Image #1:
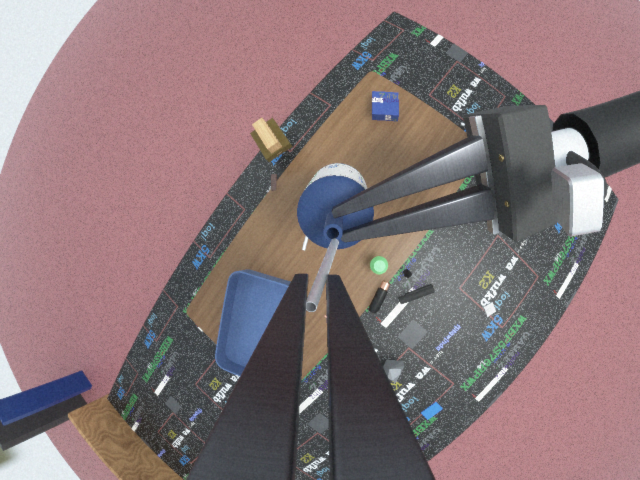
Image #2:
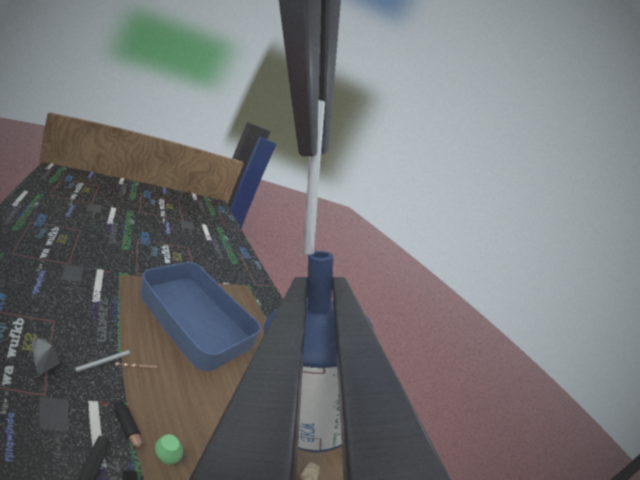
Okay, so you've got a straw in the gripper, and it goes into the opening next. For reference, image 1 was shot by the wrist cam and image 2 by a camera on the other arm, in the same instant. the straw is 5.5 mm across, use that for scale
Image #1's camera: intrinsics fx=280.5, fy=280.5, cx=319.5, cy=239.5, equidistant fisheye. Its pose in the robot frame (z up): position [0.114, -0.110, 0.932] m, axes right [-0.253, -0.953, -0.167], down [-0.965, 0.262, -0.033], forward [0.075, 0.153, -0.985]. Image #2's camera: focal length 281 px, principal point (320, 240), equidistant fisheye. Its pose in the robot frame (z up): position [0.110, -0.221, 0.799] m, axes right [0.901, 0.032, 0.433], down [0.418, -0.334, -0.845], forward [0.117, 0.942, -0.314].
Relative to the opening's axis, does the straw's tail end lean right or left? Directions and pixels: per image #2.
right

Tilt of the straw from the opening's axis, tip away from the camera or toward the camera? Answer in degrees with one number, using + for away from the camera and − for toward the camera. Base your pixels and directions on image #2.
-5

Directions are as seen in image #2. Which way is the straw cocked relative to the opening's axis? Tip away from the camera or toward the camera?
toward
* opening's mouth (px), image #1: (332, 233)
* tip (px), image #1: (334, 242)
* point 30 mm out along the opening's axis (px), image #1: (330, 252)
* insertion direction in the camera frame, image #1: [0.09, -0.38, 0.92]
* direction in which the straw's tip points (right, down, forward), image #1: [0.18, -0.36, 0.91]
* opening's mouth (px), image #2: (320, 255)
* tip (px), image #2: (308, 252)
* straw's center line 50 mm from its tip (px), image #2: (315, 151)
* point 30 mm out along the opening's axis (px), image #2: (322, 195)
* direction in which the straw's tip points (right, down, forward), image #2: [-0.07, 0.98, 0.21]
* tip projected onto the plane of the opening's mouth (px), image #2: (308, 254)
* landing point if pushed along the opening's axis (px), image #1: (334, 241)

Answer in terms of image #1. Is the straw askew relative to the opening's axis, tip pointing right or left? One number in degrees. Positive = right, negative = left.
+6

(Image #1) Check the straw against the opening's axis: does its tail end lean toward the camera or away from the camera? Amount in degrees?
0°
